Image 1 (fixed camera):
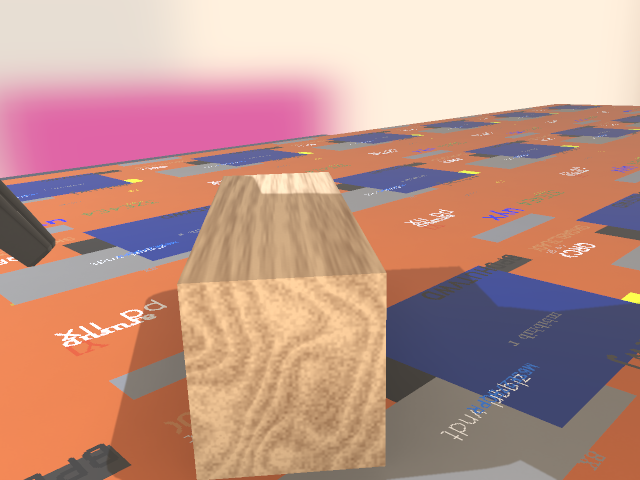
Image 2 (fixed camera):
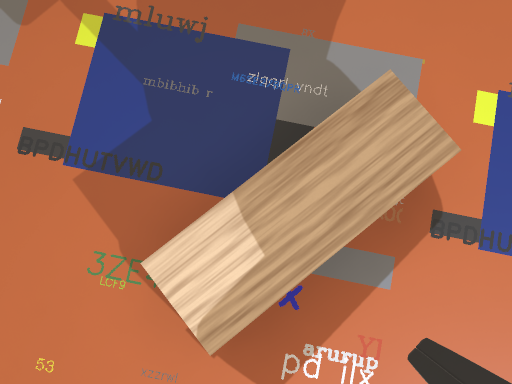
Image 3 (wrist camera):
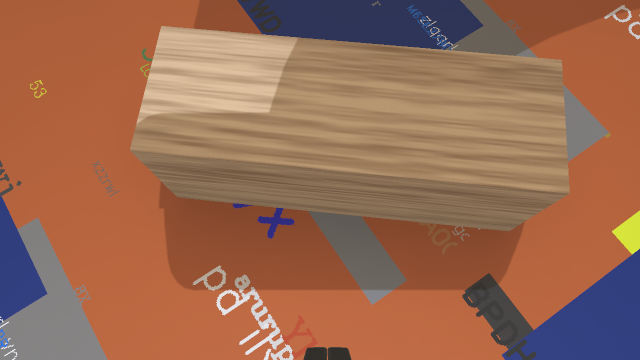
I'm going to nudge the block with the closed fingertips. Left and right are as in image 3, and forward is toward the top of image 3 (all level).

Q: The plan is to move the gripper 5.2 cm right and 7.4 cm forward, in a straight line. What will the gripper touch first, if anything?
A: The block

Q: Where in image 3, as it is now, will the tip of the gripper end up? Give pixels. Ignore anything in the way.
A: (470, 138)

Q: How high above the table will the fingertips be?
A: 4.1 cm

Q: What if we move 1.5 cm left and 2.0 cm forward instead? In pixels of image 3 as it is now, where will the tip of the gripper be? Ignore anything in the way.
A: (282, 290)

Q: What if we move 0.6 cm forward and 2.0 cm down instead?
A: (327, 336)
